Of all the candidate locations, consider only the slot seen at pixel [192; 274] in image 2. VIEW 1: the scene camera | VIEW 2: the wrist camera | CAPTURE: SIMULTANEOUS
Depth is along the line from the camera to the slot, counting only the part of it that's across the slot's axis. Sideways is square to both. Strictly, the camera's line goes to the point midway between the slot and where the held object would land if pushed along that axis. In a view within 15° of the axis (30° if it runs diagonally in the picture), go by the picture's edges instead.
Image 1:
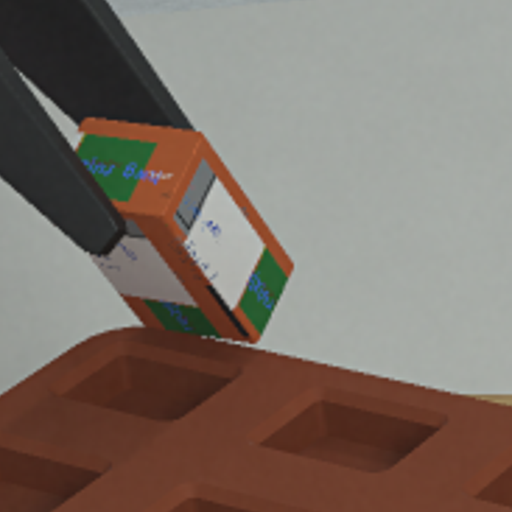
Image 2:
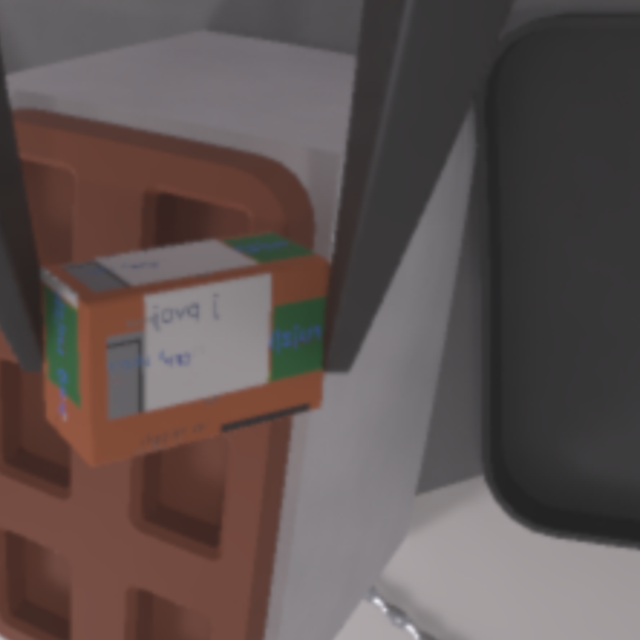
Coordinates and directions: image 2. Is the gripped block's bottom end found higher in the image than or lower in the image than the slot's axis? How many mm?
17.0 mm lower

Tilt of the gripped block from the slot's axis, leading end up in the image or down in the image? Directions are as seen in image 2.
Down

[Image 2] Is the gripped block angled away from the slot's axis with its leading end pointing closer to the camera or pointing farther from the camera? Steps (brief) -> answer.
If it were straight, the gripped block would be seen about 32° from end-on
It's seen about 57° from end-on
Its tail end leans 57 - 32 = 25° farther from the camera, so its leading end points closer to the camera
Answer: Closer

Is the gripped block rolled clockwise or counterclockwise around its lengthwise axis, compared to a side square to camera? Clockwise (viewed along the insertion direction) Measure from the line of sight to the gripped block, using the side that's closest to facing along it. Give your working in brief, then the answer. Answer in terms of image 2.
Across its leading end, its midline runs from (291, 389) to (299, 243)
Square to the camera, that would run from (311, 395) to (279, 242)
So it's rolled about 26° clockwise
Answer: Clockwise

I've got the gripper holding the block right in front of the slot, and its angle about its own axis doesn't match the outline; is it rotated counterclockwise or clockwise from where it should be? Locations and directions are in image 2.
It's rotated 4° counterclockwise from where it should be.

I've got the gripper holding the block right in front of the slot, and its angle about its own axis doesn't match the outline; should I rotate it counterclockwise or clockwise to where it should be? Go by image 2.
Rotate it 4° clockwise.

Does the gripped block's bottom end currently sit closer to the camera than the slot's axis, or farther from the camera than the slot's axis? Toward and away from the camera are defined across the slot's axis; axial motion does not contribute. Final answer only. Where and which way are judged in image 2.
Closer

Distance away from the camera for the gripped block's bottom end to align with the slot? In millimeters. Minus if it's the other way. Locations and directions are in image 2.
17.6
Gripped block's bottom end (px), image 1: (218, 295)
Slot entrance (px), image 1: (145, 380)
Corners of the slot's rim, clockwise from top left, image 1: (54, 389), (120, 344), (235, 371), (170, 417)
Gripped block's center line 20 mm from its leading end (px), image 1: (175, 236)
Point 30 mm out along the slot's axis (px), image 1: (121, 237)
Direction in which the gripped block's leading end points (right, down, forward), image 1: [0.33, 0.54, 0.78]
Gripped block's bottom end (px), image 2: (295, 318)
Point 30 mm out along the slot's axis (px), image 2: (101, 328)
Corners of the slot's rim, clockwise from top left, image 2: (151, 192), (245, 215), (233, 355), (144, 327)
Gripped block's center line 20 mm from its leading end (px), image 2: (194, 339)
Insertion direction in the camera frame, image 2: [0.50, -0.35, 0.79]
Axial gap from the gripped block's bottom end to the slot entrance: 6.6 mm
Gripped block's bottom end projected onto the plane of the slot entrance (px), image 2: (310, 306)
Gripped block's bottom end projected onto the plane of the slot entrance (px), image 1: (223, 325)
